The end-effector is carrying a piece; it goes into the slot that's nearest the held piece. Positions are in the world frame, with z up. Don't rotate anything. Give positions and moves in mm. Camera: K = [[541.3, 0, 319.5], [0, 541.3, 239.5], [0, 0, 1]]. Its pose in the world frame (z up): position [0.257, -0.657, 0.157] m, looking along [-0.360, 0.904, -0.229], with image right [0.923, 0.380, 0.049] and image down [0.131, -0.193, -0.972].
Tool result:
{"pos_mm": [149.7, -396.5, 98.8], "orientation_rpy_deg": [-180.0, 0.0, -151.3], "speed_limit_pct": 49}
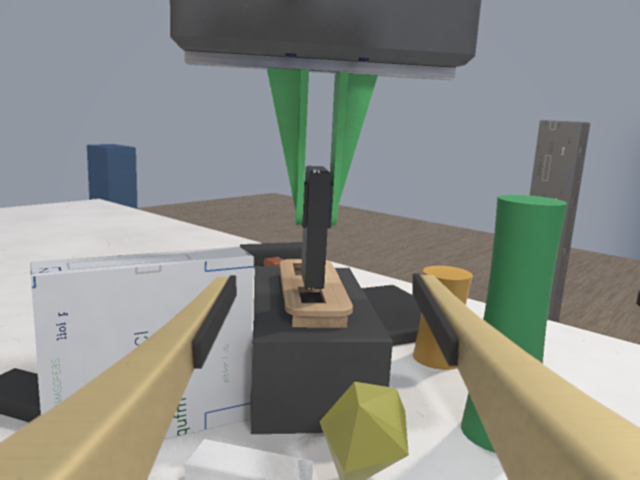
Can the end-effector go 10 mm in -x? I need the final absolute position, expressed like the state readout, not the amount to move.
[139.7, -396.5, 98.8]
